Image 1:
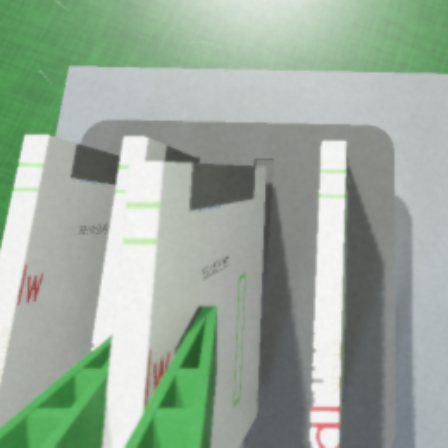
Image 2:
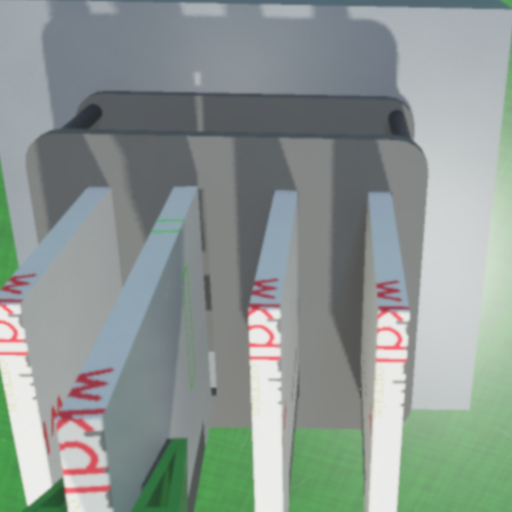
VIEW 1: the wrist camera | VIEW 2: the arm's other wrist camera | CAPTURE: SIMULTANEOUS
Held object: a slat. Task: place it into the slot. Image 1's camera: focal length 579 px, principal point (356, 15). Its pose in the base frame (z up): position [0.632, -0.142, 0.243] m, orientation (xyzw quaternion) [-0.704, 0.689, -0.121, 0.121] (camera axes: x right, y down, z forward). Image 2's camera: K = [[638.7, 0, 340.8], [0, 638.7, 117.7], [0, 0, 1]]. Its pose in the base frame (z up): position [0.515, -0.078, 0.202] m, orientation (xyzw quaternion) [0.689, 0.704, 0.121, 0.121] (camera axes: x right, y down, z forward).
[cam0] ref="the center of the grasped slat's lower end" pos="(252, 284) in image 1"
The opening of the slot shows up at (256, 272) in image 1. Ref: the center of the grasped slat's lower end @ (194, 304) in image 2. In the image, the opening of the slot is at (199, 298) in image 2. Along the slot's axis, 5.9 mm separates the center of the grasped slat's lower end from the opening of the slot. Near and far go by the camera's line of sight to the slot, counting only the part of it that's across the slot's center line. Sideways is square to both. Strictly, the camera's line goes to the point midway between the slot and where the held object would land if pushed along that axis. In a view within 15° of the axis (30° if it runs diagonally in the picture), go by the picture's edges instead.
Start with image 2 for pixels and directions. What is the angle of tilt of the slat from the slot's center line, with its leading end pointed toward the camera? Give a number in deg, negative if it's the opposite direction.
-6
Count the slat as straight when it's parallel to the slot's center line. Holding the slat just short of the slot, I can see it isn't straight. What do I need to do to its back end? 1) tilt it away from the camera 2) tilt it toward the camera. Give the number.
1
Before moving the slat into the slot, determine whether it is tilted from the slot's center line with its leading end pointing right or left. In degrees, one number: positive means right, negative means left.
-2
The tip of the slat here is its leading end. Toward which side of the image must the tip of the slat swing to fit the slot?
Right
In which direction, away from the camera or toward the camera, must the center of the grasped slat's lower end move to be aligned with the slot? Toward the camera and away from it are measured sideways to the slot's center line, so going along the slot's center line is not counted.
away
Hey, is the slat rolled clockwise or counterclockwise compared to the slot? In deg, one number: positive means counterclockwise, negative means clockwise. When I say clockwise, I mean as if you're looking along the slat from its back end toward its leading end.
1
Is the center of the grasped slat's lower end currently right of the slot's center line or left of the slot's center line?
left
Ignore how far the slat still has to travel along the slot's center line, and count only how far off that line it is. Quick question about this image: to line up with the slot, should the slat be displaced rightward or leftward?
It should be displaced rightward.
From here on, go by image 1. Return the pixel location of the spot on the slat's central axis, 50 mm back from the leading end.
(191, 331)
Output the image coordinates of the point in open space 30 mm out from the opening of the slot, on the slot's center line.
(236, 282)
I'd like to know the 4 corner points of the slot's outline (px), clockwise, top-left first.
(254, 158), (274, 159), (258, 401), (235, 401)
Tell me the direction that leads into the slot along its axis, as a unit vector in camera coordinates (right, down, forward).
[0.00, 0.34, 0.94]
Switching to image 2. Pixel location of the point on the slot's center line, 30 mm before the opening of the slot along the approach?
(170, 381)
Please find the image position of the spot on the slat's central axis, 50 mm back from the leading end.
(150, 455)
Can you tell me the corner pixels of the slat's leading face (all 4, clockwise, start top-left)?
(174, 186), (197, 186), (212, 410), (191, 411)
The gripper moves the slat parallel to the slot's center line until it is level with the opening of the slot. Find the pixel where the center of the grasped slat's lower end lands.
(199, 290)
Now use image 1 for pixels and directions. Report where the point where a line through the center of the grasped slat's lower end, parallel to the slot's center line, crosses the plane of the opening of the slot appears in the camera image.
(255, 282)
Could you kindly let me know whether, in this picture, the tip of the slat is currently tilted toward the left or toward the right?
The tip is tilted toward the right.
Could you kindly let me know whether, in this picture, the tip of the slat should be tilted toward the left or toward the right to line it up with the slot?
The tip should be tilted toward the left.
